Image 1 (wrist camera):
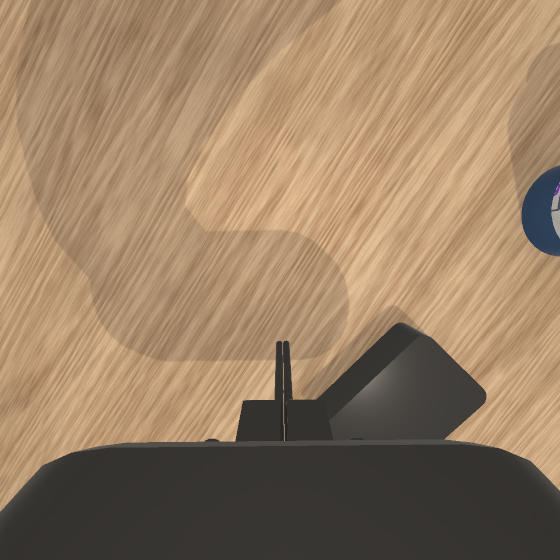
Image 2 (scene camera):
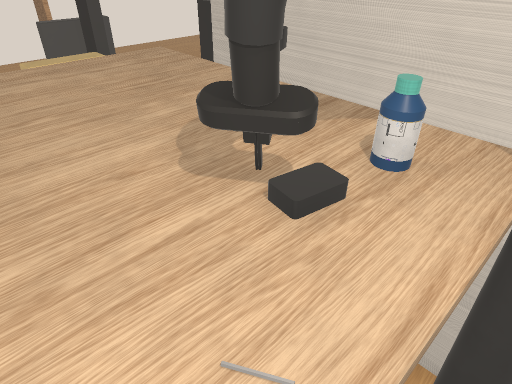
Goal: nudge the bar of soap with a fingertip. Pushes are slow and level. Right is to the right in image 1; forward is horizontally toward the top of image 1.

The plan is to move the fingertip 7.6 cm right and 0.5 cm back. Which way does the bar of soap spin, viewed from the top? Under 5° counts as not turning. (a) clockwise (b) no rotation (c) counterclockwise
a

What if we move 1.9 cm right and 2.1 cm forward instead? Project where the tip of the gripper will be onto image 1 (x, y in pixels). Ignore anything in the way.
[317, 311]
